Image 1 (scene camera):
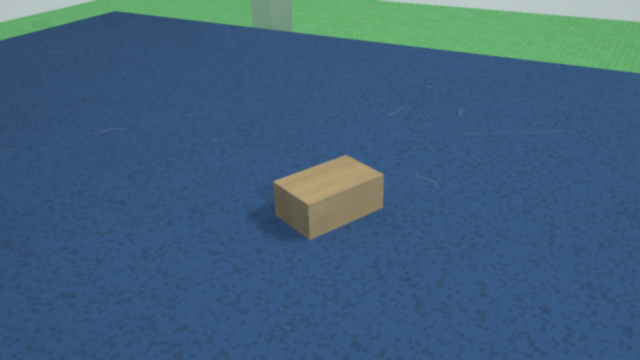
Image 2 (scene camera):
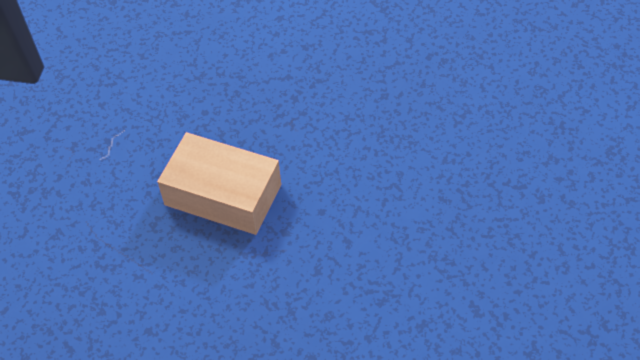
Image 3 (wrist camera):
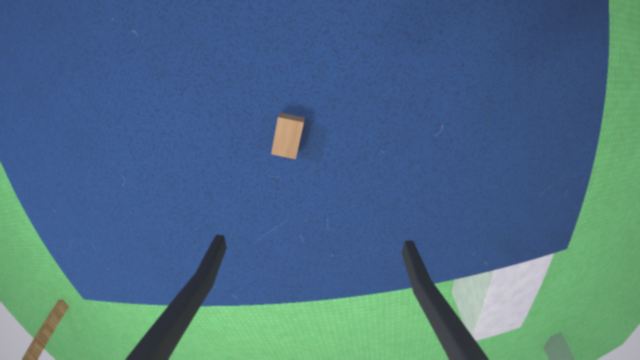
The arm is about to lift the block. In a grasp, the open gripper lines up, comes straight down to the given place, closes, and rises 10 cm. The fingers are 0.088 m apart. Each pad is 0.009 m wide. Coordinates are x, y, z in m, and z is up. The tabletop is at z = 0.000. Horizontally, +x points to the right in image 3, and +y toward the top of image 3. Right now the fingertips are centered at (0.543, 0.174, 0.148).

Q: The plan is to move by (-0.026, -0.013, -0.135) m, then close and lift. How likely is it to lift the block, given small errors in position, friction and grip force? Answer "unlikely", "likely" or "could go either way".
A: could go either way
